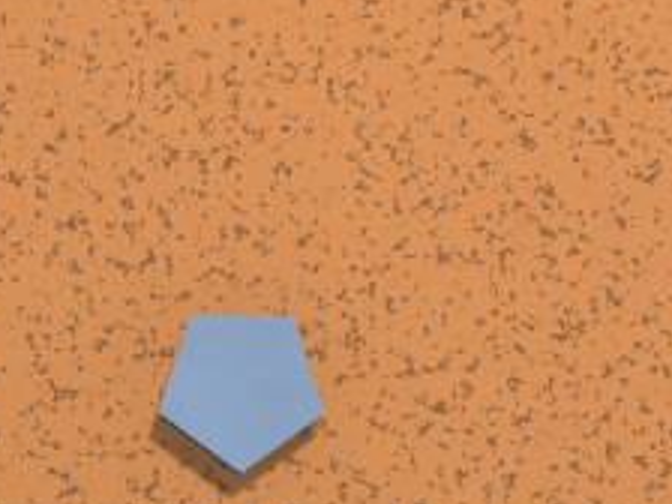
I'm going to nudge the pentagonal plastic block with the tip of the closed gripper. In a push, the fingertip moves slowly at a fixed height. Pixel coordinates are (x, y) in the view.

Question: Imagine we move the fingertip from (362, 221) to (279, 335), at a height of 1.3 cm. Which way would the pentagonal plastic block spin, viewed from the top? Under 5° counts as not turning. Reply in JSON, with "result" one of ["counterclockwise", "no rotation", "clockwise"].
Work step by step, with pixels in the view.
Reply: In the view, it goes mostly down.
The center of mass is at (240, 388).
The push's line passes through the center of mass.
Pushing down, through the center of mass, slides it with almost no turn.
Answer: {"result": "no rotation"}
